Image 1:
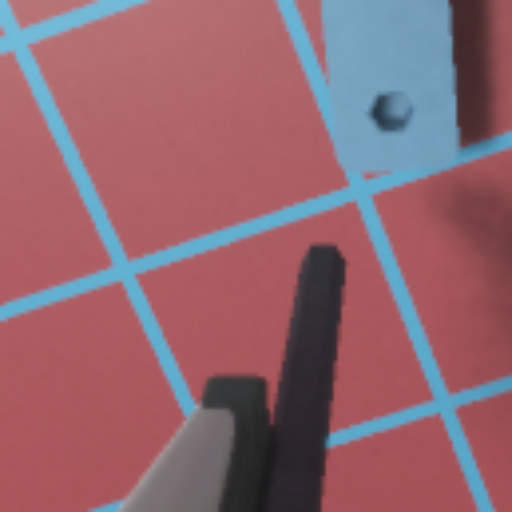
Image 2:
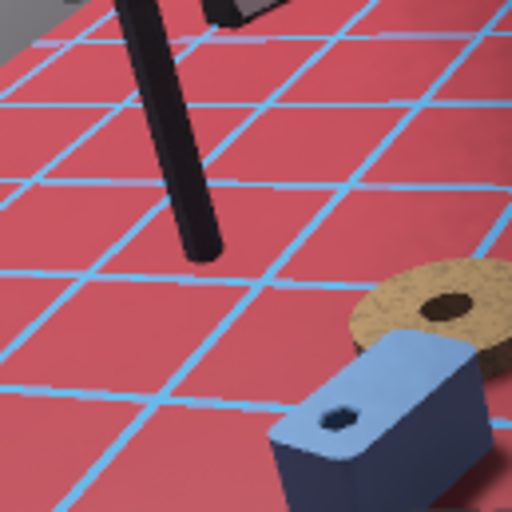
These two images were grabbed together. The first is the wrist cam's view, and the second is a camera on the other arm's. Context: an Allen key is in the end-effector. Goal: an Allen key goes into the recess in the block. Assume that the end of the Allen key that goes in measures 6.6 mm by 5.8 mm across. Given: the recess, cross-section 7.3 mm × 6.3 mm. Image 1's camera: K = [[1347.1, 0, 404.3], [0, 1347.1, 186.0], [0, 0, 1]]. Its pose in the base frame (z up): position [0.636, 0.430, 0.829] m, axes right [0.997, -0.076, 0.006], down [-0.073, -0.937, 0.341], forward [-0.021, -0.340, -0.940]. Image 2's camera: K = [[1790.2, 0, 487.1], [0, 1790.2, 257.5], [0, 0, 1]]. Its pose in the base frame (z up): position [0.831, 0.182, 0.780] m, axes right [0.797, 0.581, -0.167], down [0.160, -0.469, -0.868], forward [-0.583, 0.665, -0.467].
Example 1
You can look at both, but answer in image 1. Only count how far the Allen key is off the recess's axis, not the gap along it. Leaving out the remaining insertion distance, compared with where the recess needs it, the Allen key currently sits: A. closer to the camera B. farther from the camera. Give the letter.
B
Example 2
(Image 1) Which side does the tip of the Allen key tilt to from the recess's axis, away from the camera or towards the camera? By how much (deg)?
0°
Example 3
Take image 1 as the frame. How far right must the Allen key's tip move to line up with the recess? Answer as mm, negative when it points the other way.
8.8
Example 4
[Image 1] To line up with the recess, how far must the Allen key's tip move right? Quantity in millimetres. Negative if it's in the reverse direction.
8.8
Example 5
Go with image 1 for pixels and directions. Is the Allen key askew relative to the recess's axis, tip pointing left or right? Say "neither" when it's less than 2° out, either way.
neither
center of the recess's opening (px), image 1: [392, 113]
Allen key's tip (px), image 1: [324, 261]
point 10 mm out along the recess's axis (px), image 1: [391, 131]
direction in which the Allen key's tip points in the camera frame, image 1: [0.00, -0.34, 0.94]
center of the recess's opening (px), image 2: [339, 417]
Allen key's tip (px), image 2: [206, 256]
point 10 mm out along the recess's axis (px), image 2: [327, 370]
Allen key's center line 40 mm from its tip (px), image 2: [144, 34]
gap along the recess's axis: 36.6 mm
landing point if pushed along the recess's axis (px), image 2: [256, 436]
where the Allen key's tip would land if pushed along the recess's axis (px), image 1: [334, 176]
